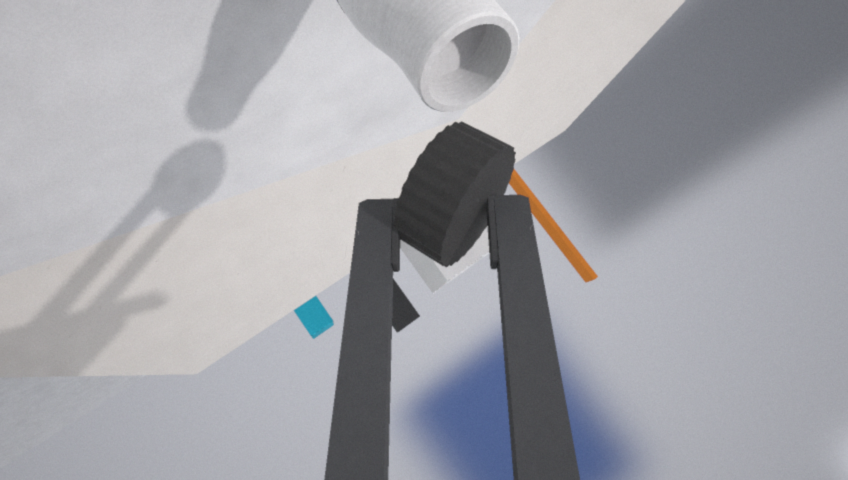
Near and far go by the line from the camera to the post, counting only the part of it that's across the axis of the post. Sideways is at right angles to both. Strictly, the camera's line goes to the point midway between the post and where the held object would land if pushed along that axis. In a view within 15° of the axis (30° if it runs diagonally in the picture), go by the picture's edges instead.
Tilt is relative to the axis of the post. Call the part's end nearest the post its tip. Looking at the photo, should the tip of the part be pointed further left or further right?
It should be pointed further right.
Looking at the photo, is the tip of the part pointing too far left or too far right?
It's pointing too far left.
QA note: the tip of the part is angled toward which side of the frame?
Left
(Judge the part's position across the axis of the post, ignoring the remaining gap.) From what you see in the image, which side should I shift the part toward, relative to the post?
The right
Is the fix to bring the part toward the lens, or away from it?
Toward the lens, 12 mm.
